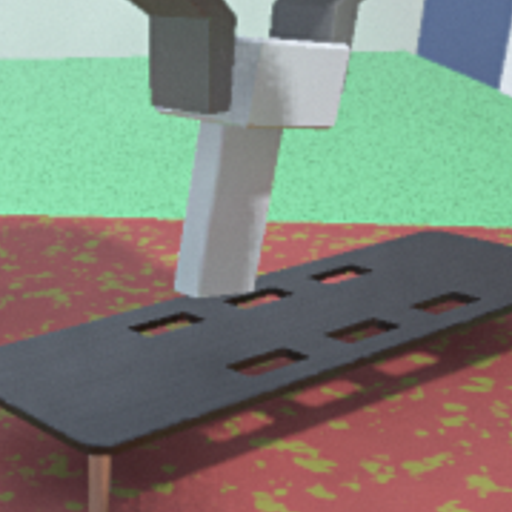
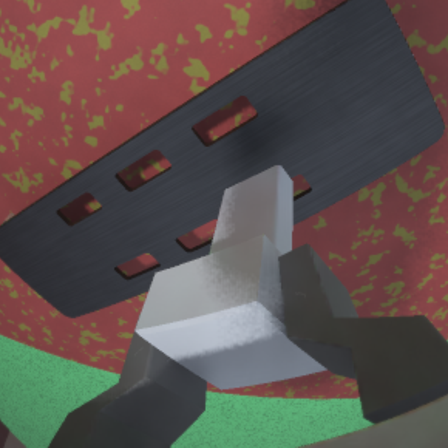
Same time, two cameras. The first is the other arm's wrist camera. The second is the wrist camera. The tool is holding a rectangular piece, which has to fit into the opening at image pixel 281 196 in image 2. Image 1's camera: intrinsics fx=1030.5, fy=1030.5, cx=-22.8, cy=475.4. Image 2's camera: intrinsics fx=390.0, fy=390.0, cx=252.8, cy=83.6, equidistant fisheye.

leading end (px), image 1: [213, 290]
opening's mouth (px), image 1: [166, 323]
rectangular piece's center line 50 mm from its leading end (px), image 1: [246, 102]
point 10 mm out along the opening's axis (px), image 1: [168, 291]
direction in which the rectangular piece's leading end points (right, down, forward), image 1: [-0.07, 0.91, 0.41]
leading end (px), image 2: [258, 187]
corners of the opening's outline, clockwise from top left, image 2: [249, 201], [300, 173], [313, 190], [263, 217]
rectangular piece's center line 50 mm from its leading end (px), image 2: [242, 305]
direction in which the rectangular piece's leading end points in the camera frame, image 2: [0.09, -0.38, 0.92]
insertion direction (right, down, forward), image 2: [-0.02, -0.33, 0.94]
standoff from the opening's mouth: 14.6 mm
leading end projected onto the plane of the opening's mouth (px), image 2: [256, 166]
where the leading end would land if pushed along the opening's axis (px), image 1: [210, 339]

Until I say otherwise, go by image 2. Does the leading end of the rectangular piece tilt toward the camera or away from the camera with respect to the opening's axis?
toward

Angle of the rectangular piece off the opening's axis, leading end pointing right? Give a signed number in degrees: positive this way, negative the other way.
6

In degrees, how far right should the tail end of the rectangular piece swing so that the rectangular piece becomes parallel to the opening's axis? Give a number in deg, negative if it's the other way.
6

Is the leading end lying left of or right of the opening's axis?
left

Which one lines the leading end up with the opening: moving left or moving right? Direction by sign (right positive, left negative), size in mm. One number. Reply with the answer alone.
8.4

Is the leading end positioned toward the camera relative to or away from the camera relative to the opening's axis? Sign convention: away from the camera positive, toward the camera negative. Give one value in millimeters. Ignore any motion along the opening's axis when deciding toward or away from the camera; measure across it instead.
-15.3

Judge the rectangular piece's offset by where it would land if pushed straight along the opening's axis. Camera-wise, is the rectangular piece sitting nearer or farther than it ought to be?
nearer

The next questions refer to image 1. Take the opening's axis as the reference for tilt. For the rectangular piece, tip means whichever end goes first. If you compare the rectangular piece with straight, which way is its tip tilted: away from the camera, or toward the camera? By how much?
Toward the camera, 5 degrees

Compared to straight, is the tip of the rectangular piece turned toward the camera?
Yes
